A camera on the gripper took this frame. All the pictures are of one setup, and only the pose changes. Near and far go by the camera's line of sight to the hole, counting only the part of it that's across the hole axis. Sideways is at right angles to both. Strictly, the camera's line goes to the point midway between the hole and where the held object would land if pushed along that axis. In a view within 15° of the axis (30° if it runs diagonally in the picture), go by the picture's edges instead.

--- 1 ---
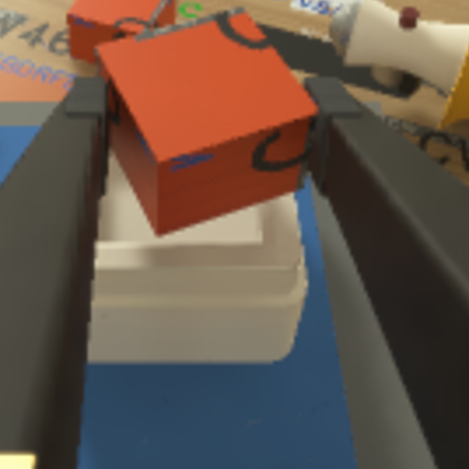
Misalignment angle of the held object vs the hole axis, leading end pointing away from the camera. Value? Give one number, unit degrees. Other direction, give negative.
0
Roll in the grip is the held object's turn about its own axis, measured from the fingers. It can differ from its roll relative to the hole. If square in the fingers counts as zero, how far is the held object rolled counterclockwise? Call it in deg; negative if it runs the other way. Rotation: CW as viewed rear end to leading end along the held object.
22

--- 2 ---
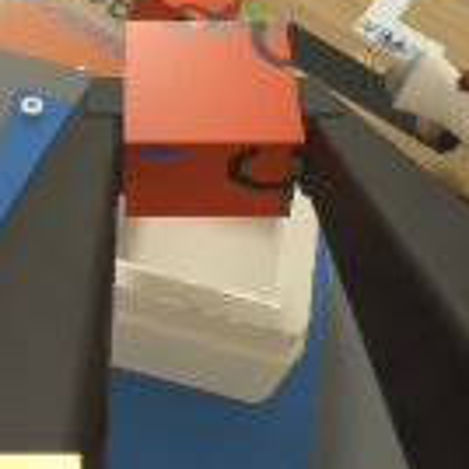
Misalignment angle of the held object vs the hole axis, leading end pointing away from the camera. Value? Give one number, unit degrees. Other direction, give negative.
-3
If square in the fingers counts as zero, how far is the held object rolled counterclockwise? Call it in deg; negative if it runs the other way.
0

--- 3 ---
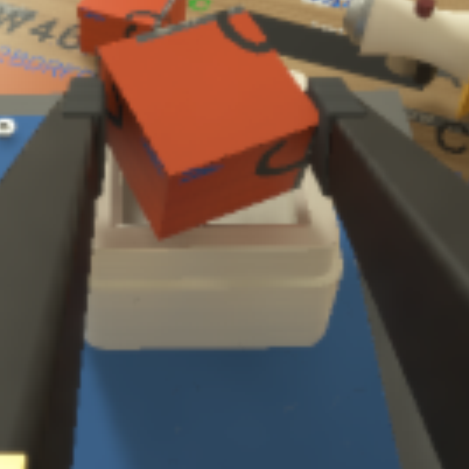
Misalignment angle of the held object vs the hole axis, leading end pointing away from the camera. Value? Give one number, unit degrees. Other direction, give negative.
6
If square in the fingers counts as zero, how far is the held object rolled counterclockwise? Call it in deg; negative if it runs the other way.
25

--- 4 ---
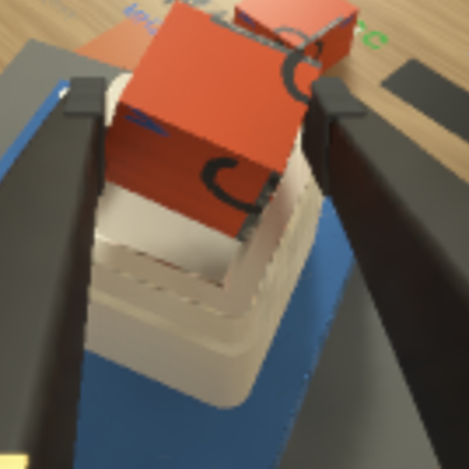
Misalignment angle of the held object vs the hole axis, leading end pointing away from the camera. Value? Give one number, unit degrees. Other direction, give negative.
0
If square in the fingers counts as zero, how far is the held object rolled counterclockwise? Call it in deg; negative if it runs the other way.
-21

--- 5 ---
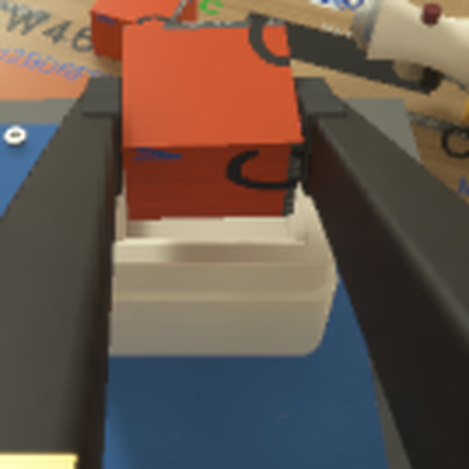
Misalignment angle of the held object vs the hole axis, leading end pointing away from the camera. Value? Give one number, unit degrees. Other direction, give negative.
1
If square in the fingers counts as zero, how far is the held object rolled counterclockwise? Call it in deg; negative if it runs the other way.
0

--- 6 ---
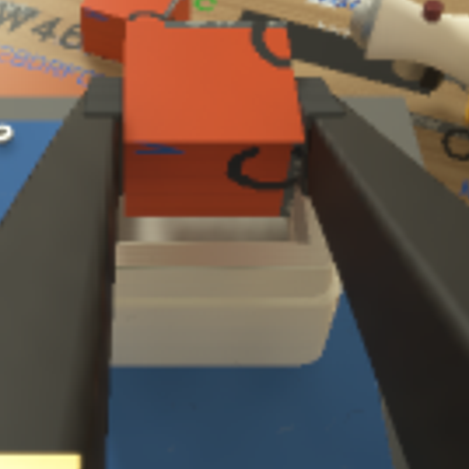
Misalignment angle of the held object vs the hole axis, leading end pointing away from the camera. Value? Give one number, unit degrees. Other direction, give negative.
0
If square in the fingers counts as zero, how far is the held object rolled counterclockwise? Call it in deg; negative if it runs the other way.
0
